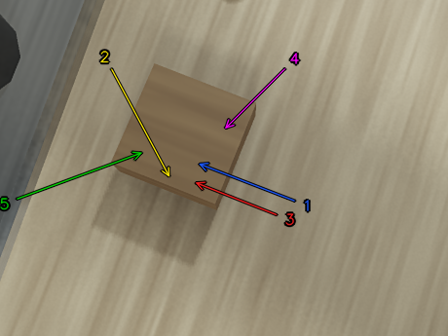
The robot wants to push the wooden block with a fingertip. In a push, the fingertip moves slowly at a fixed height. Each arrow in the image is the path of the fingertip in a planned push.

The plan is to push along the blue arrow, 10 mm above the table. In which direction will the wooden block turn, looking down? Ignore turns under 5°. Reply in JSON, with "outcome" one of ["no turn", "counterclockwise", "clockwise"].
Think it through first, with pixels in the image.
The push goes from (294, 200) to (199, 164).
In the image, it goes mostly left.
The center of mass is at (186, 138).
The push's line passes below the center of mass.
Pushing left, below the center of mass, turns it clockwise.
Answer: {"outcome": "clockwise"}
